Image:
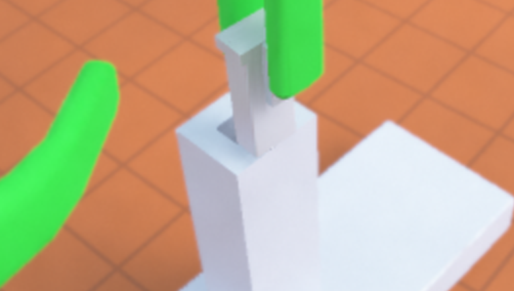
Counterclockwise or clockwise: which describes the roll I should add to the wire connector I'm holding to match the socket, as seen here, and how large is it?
Counterclockwise, 5°.

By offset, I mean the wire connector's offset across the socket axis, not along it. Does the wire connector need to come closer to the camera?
No.

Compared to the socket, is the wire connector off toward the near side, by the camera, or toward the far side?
Toward the near side, 4.7 mm.

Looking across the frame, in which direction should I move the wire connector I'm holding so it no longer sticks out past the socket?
To the left.

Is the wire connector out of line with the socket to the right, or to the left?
right

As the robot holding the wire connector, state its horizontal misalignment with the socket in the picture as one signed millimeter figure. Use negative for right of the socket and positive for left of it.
-2.9 mm
